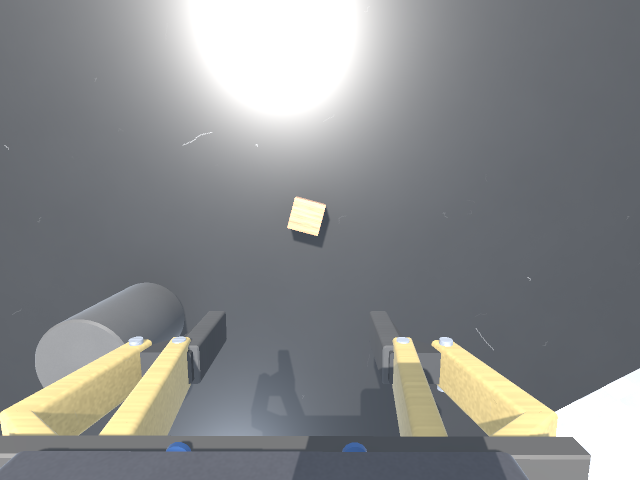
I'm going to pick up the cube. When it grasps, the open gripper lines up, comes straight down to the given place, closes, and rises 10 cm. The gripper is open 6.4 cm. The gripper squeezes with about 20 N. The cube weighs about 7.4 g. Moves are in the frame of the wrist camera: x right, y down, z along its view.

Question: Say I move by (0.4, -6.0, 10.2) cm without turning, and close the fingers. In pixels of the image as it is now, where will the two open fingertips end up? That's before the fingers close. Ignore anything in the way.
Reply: (268, 211) and (355, 211)

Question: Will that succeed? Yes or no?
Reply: Yes

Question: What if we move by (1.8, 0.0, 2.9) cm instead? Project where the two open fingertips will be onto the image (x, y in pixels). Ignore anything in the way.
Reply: (274, 312) and (394, 313)

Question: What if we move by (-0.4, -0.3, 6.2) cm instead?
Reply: (245, 297) and (347, 297)

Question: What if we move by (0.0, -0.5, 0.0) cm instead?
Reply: (226, 313) and (368, 314)

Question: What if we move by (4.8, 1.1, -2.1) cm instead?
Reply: (334, 368) and (499, 368)
